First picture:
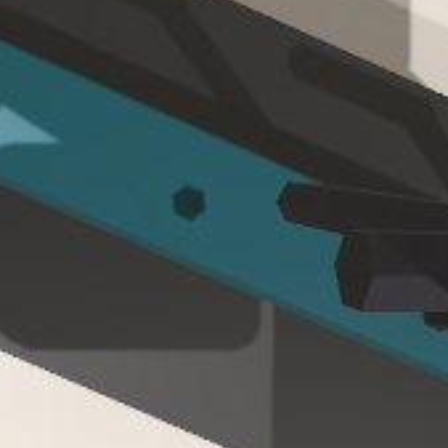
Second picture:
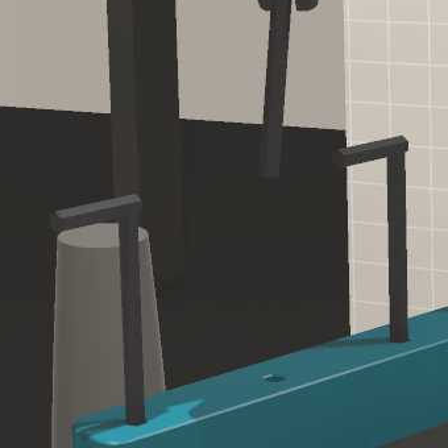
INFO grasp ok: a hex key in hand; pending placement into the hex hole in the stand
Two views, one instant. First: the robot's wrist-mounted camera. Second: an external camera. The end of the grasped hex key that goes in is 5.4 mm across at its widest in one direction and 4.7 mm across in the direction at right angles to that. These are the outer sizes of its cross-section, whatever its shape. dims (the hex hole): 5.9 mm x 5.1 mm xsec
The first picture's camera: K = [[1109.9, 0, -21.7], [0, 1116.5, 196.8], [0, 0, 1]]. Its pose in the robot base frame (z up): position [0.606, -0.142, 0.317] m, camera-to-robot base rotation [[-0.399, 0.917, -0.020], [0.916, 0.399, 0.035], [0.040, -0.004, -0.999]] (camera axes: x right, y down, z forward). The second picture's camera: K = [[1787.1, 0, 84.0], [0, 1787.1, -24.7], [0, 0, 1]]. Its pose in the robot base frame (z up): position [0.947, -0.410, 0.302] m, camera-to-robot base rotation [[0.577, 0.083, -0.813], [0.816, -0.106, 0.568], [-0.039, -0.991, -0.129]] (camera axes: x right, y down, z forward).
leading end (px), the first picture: (296, 201)
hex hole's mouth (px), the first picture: (188, 202)
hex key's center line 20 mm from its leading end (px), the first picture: (372, 215)
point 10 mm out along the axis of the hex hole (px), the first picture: (203, 202)
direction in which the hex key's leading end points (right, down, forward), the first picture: [-0.11, -0.07, 0.99]
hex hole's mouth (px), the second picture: (274, 378)
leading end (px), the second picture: (268, 176)
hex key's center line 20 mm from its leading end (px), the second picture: (274, 103)
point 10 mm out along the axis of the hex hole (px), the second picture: (273, 342)
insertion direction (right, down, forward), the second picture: [0.04, 0.99, 0.13]
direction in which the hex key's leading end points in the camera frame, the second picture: [-0.06, 0.99, 0.11]
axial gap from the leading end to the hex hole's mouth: 5.65 cm
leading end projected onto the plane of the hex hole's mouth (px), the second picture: (274, 378)
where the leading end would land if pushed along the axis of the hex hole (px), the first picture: (188, 201)
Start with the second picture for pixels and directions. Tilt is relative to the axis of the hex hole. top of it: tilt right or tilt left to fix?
left
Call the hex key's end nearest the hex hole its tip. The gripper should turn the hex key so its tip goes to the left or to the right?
So the tip goes to the right.
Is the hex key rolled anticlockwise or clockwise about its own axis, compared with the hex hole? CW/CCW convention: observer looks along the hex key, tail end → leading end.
anticlockwise
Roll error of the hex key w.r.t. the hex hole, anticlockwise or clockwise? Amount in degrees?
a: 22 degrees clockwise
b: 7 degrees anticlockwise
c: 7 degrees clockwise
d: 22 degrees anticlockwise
d
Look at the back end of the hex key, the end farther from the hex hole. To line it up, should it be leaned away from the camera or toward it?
Toward it
